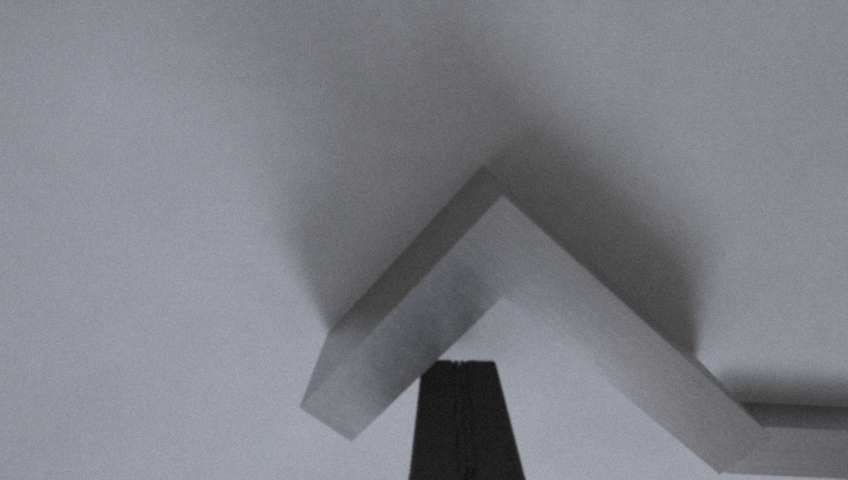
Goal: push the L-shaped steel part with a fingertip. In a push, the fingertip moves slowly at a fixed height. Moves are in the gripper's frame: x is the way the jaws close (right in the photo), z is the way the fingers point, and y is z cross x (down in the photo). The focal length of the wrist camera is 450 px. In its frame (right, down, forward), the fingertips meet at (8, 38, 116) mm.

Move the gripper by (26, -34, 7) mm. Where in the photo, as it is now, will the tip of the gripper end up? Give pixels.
(578, 264)

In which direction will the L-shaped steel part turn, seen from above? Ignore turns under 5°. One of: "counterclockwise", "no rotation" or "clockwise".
no rotation

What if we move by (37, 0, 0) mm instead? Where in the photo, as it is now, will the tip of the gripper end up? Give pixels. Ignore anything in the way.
(600, 390)

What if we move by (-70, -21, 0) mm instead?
(159, 318)

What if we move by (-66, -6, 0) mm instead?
(193, 365)
